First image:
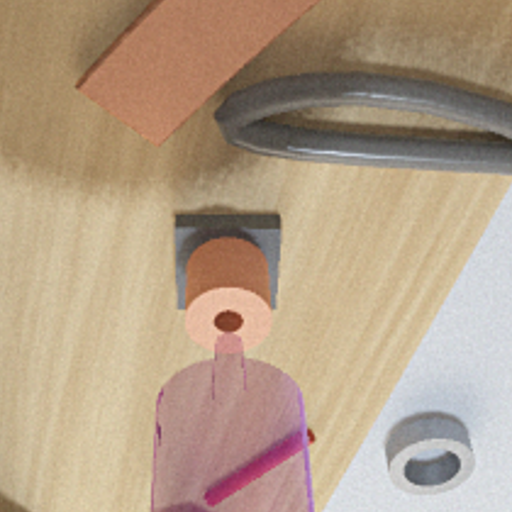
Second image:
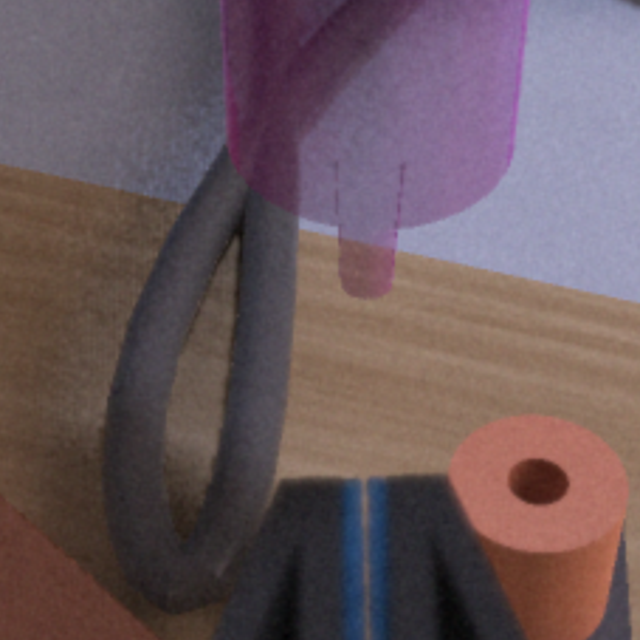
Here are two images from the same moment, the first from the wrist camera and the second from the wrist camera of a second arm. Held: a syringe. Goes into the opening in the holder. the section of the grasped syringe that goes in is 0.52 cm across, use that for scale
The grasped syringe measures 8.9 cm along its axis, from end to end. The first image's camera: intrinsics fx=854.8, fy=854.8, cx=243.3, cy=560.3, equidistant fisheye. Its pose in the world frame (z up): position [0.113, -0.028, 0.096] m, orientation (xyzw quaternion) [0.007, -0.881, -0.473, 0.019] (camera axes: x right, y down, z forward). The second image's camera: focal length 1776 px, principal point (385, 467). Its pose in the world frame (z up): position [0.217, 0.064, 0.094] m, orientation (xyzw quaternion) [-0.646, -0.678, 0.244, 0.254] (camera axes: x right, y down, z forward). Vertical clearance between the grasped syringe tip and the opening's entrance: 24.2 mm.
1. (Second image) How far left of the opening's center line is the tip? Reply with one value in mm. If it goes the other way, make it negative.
16.2
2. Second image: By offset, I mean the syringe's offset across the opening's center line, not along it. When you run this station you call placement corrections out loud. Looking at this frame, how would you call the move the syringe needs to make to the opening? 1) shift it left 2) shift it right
2
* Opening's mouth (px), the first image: (228, 321)
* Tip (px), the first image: (228, 342)
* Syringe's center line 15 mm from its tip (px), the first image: (230, 411)
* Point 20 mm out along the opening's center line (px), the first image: (230, 395)
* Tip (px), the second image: (366, 281)
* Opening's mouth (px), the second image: (538, 481)
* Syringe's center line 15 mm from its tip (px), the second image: (370, 132)
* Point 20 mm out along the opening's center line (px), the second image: (561, 323)
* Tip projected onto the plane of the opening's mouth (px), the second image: (360, 478)
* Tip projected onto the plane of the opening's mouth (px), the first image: (226, 252)
